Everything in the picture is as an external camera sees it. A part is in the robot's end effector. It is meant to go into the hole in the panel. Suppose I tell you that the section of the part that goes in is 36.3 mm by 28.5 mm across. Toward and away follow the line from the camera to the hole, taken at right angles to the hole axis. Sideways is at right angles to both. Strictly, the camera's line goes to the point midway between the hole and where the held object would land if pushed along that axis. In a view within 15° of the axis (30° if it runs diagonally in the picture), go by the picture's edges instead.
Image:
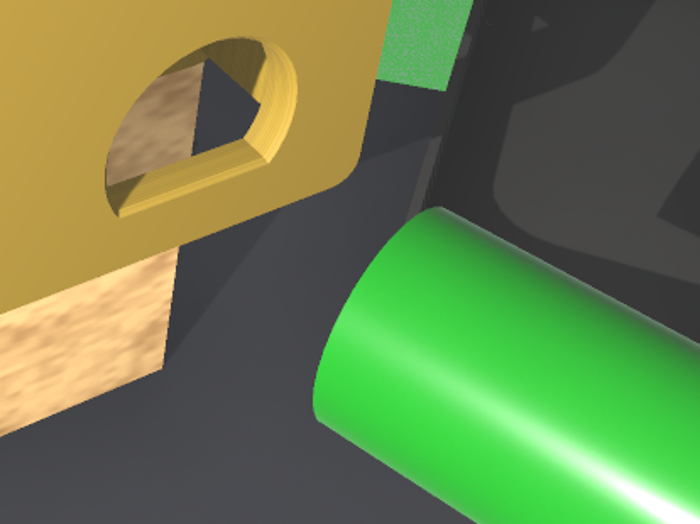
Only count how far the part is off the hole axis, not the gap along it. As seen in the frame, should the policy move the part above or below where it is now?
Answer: Above
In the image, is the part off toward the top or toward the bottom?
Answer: Bottom
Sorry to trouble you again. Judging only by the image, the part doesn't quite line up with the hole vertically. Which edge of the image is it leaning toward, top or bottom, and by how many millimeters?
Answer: Bottom, 0.7 mm
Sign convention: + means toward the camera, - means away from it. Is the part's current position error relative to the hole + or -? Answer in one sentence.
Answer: The error is -.
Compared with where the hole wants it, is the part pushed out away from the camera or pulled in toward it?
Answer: Pushed out
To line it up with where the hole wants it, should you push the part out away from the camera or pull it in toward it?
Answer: Pull in
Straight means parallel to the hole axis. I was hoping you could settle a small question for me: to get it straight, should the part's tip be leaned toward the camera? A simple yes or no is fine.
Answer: No
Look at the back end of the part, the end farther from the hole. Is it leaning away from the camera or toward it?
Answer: Away
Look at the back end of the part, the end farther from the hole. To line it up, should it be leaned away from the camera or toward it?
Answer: Toward it
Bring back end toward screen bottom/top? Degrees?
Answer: Toward screen bottom, 13.1°
